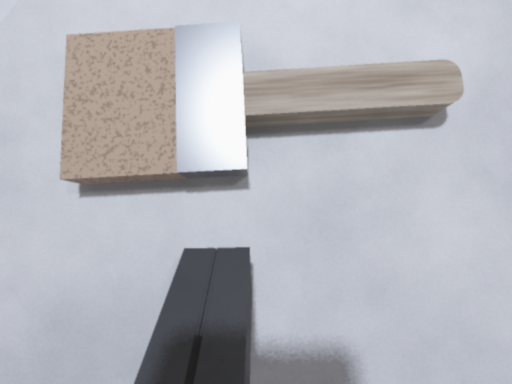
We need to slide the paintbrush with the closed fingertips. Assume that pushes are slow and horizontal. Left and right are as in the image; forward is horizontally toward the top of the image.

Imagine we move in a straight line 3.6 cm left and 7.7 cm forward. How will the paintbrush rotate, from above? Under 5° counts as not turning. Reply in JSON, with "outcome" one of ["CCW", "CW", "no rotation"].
{"outcome": "CW"}

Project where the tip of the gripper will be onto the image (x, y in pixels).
(137, 78)

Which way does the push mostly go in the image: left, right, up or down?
up

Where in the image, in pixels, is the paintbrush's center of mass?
(219, 102)

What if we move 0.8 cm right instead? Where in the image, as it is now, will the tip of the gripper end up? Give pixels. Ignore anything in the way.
(242, 270)
